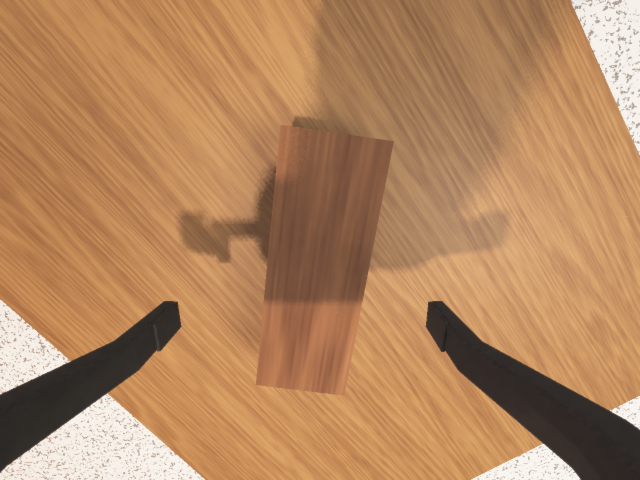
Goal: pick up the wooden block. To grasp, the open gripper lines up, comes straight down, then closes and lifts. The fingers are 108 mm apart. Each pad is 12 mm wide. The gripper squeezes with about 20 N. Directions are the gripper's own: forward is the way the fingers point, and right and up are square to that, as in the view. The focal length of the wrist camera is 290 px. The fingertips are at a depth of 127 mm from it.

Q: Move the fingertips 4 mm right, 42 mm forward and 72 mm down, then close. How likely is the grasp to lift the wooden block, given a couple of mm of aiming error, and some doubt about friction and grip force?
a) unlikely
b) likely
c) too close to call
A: a
